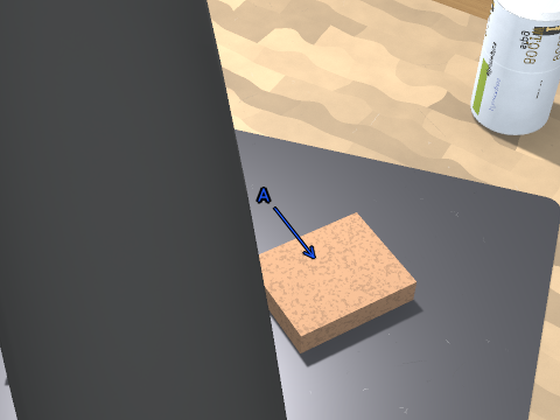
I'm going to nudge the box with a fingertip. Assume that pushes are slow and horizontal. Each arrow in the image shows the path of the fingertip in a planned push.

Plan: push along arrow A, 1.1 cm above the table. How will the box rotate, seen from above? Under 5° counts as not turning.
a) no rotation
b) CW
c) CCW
a
